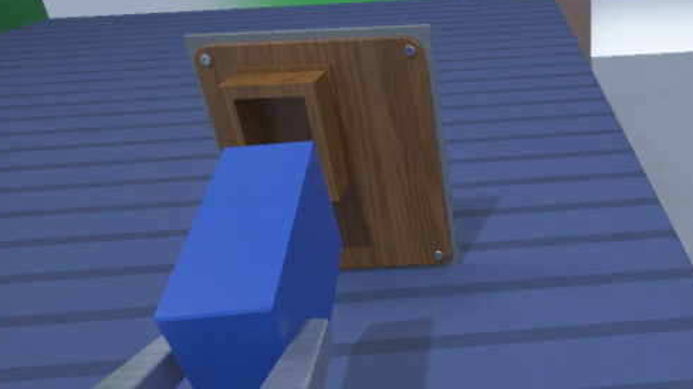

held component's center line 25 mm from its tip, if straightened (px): (260, 232)
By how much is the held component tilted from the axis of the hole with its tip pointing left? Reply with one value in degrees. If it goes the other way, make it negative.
5.7
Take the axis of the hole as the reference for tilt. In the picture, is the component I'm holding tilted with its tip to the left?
Yes
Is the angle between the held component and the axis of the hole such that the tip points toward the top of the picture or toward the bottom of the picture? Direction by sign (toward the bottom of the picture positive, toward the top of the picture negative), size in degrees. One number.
-10.7
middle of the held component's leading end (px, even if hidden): (287, 197)
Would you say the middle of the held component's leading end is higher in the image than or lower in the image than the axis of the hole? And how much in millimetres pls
12.2 mm higher
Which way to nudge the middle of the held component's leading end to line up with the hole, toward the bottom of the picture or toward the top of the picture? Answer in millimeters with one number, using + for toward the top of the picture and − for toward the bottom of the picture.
-12.2
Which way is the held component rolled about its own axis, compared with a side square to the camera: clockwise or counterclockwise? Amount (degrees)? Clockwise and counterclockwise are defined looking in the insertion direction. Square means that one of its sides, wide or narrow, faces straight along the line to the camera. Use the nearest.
27.2° counterclockwise
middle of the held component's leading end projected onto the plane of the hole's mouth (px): (348, 116)
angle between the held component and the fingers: 16.0°
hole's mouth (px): (280, 146)
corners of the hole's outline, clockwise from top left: (233, 99), (303, 96), (325, 190), (259, 193)
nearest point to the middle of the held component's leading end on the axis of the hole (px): (199, 234)
